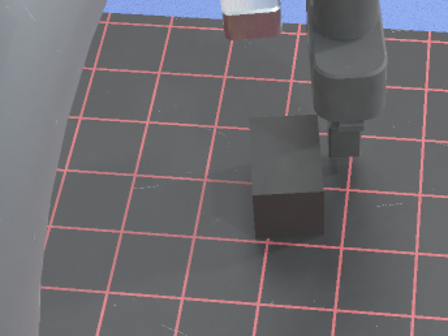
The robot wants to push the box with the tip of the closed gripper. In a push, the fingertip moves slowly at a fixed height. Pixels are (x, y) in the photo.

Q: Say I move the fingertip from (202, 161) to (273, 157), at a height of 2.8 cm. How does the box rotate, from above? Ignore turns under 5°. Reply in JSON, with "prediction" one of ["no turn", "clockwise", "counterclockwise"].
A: {"prediction": "clockwise"}
